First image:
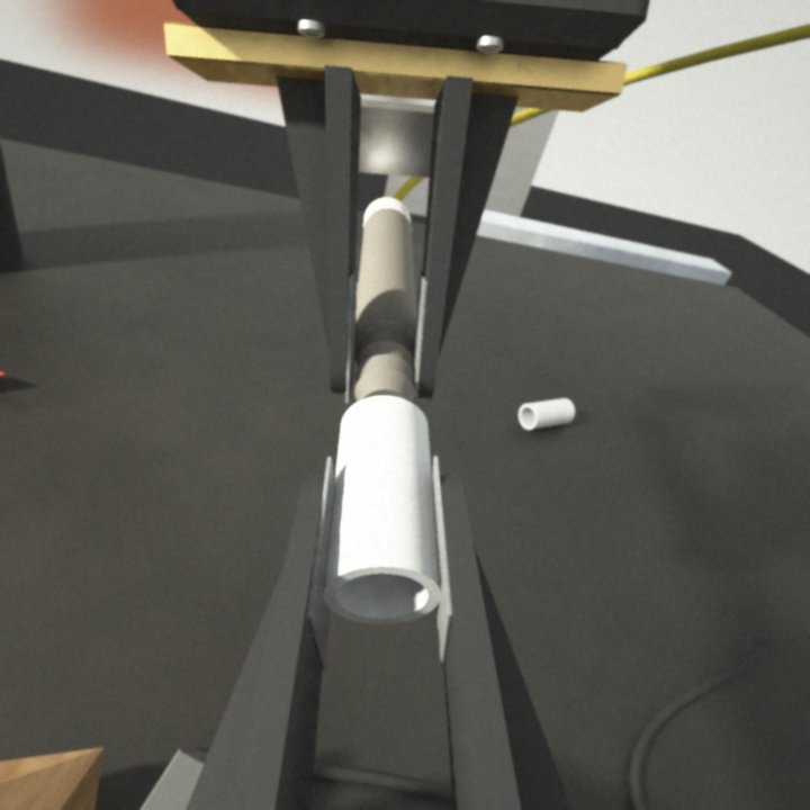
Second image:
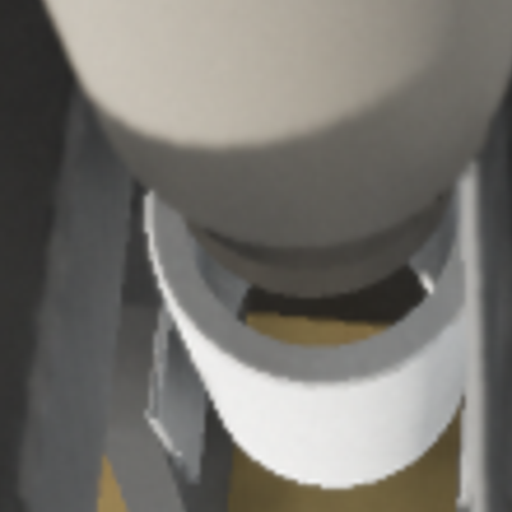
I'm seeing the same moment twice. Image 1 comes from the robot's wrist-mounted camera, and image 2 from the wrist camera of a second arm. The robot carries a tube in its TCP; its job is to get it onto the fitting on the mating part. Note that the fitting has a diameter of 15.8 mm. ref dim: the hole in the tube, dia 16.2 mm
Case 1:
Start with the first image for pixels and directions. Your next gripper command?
It's lined up and straight, so push it straight on.
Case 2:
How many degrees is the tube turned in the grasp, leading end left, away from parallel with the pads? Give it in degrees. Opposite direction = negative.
0
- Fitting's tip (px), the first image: [384, 408]
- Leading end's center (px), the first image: [384, 427]
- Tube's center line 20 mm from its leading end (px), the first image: [383, 493]
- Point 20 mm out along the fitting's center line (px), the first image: [383, 468]
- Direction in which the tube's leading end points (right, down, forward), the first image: [-0.02, -0.66, 0.75]
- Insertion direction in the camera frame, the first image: [-0.02, -0.66, 0.75]
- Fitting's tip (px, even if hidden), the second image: [316, 174]
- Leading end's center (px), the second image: [321, 204]
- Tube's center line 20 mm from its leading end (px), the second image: [329, 277]
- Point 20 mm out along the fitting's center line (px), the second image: [326, 254]
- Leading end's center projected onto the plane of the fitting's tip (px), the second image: [318, 173]
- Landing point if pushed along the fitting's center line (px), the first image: [385, 408]
